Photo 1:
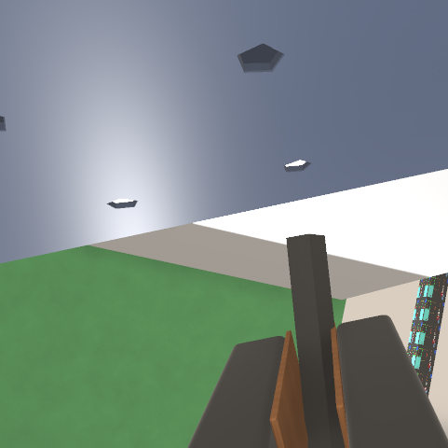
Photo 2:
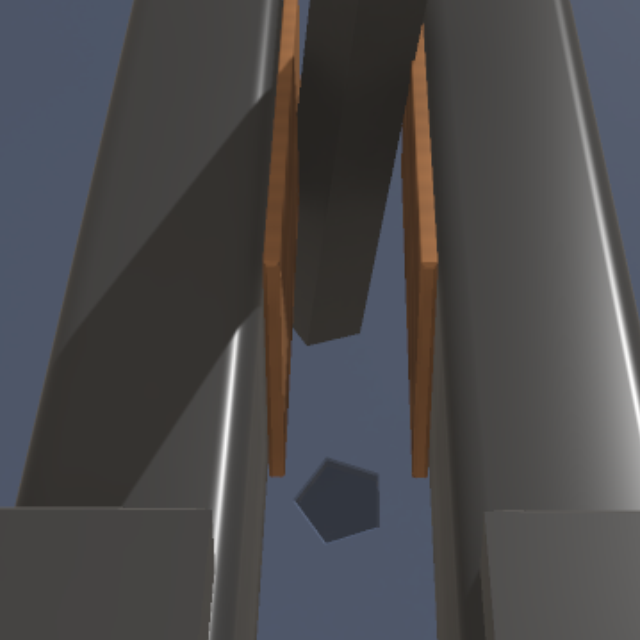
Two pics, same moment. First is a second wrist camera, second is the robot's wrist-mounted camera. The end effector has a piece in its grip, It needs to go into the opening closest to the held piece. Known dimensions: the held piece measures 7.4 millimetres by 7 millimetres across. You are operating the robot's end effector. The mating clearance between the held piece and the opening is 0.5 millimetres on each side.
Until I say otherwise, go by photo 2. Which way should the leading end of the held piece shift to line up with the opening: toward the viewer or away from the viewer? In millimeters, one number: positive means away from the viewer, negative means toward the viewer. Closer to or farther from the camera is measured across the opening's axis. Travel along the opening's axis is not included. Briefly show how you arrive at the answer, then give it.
Photo 2: tip at (322,307), opening at (340,500)
Photo 1: tip at (304,237), opening at (260,59)
Let g be the gap along the axis, d the offset away from photo 2's camera, and s the offset to the right in photo 2
s ≈ -1.4 mm
In photo 2 it looks 15.5 mm out along the axis: 0.35 g + 0.94 d + 0.01 s = 15.5
In photo 1 it looks 30.7 mm out along the axis: 0.83 g + 0.55 d + 0.06 s = 30.7
Solving: g = 34.7 mm, d = 3.6 mm
Answer: -3.6

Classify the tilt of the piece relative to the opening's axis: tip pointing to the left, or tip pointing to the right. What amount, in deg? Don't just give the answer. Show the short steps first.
Tip at (322,307)
30 mm back along its center line: (357,86)
If it were straight, that would be at (317,102)
The difference has a component of 39.9 px to the right
At about 14.75 px/mm, that's 39.9 / 14.75 = 2.7 mm
Its tail end leans asin(2.7 / 30) = 5° that way, so its tip points to the left
Answer: 5° left

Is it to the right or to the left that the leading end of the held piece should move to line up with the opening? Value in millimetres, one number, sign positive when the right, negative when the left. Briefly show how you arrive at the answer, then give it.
Tip at (322,307), opening at (340,500)
Gap along the axis ≈ 34.7 mm
Pushed straight in, it lands at (325,466)
Its miss has a component of 14.2 px to the left
Scale that way ≈ 10.0 px/mm
Offset = 14.2 / 10.0 = 1.4 mm
Answer: 1.4

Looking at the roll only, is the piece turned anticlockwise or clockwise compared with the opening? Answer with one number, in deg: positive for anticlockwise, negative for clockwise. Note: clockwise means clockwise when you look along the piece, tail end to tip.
0

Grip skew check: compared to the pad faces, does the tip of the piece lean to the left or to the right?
Left

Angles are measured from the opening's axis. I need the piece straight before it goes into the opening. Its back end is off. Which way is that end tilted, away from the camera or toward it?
Away from the camera.

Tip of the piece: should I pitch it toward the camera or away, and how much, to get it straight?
Away, 3°
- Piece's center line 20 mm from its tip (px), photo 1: (315,344)
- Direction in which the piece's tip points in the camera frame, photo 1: [-0.11, -0.99, 0.08]
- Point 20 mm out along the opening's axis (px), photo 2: (340,419)
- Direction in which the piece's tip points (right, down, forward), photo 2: [-0.10, 0.60, 0.79]
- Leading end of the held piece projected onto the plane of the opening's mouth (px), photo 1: (271,68)
